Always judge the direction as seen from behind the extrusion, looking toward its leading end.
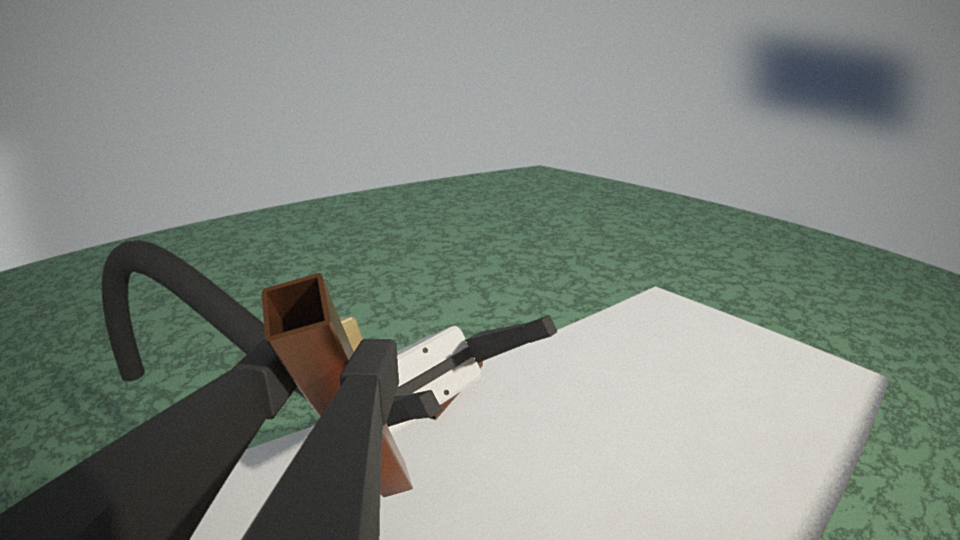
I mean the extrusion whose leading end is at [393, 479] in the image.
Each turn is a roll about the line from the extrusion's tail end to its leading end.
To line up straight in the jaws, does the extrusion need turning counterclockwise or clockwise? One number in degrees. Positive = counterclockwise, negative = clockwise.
-19.6
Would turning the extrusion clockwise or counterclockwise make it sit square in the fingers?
clockwise
